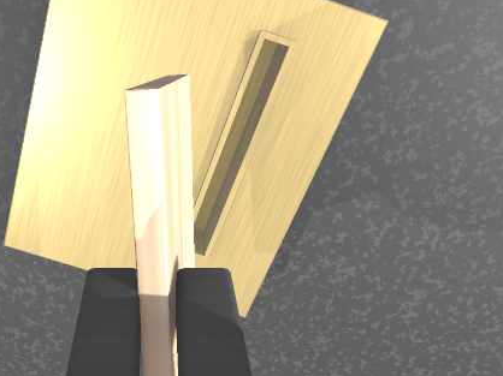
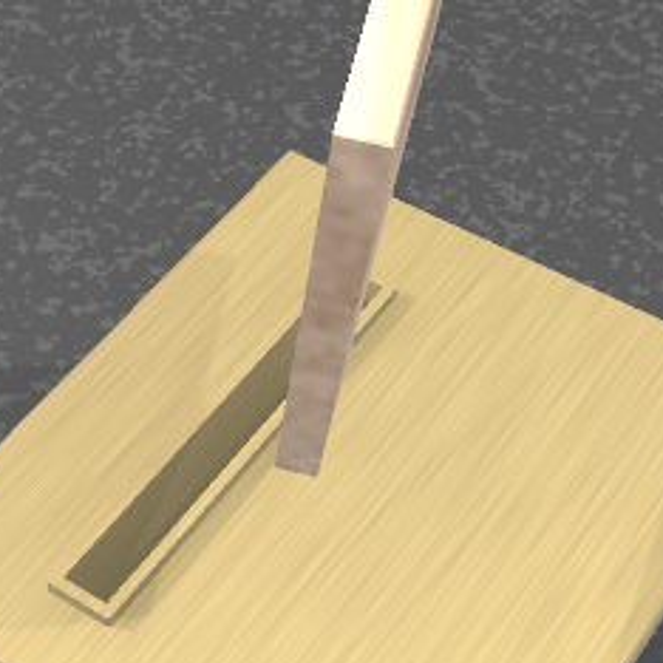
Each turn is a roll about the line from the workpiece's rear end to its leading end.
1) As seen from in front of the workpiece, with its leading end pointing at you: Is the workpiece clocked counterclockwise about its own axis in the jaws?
no
